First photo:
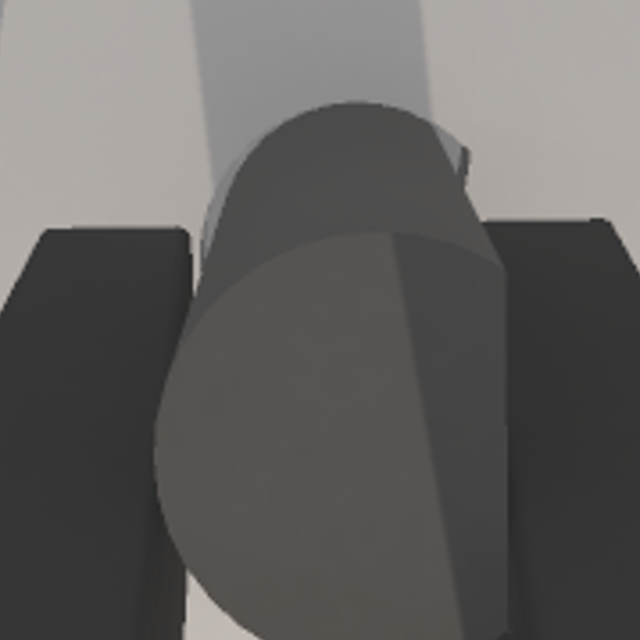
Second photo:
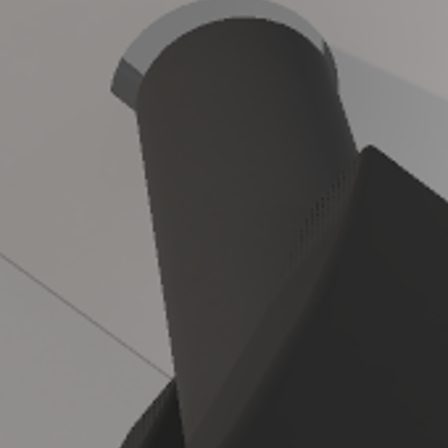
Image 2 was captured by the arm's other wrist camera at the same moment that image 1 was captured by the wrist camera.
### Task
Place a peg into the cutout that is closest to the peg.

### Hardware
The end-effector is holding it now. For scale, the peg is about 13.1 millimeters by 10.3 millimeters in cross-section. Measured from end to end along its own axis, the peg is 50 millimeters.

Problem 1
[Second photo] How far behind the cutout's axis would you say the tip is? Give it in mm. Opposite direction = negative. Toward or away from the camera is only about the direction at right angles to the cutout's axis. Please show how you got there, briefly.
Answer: Tip at (236, 105), cutout at (225, 97)
Gap along the axis ≈ 0.2 mm
Pushed straight in, it lands at (236, 104)
Its miss has a component of 9.4 px away from the viewer
Scale that way ≈ 13.08 px/mm
Offset = 9.4 / 13.08 = 0.7 mm
So: 0.7
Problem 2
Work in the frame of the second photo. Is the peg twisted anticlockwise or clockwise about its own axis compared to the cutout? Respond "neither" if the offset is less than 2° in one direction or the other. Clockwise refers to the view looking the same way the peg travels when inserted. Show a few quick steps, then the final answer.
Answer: Across its tip, its midline runs from (189, 163) to (284, 47)
Matched to the cutout, that would run from (179, 156) to (294, 54)
So it's rolled about 10° anticlockwise
So: Anticlockwise
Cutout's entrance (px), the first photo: (355, 257)
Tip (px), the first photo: (356, 238)
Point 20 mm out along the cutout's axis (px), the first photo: (366, 323)
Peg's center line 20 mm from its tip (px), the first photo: (363, 301)
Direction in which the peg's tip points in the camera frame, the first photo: [-0.03, -0.13, 0.99]
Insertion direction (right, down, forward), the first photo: [-0.04, -0.13, 0.99]
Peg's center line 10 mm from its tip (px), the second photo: (256, 188)
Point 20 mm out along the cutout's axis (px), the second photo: (265, 277)
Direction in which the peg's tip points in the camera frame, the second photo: [-0.26, -0.40, 0.88]
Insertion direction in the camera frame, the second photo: [-0.25, -0.40, 0.88]
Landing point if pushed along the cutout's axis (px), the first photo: (356, 238)
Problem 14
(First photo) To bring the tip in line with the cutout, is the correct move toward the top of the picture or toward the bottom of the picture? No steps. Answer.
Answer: Down
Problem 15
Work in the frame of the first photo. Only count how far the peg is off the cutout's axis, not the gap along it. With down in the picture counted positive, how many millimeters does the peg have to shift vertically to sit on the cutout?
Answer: 0.9 mm
